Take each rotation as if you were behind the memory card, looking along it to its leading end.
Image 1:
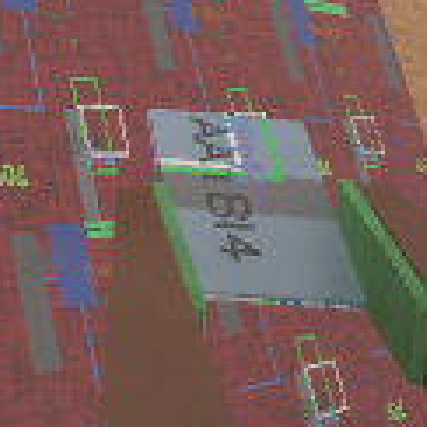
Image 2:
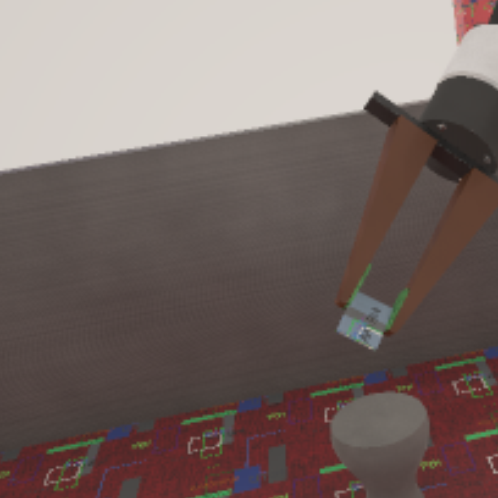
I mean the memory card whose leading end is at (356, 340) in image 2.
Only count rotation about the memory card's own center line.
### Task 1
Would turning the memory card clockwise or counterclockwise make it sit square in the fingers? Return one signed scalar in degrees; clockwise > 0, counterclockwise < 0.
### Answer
-8
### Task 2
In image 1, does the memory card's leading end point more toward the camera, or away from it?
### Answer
Away
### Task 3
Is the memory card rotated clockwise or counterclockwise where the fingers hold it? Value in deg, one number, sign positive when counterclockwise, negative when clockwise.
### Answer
-8
